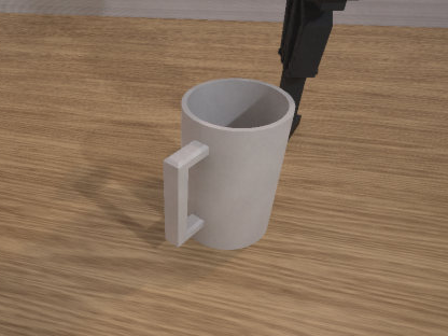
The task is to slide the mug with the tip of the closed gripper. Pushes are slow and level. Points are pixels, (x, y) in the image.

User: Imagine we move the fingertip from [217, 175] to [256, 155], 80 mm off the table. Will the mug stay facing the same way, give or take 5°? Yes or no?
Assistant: No
